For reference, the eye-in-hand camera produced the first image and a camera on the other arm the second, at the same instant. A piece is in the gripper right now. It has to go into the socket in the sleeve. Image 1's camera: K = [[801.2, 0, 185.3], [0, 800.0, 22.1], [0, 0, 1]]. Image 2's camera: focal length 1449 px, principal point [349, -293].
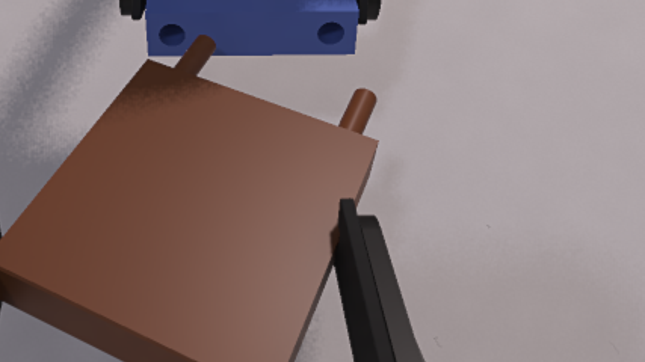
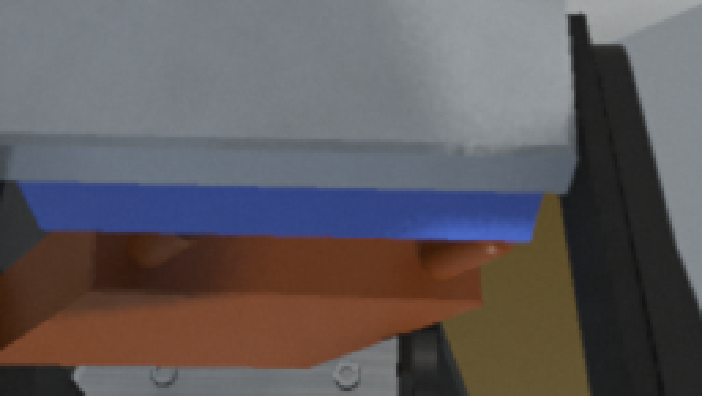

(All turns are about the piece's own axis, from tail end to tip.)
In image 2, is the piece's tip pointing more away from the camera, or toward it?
toward
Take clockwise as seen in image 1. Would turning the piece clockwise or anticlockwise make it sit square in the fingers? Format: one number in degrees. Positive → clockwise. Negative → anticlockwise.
-4.0
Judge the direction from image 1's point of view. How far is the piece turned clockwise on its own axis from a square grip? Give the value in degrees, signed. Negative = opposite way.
4.0
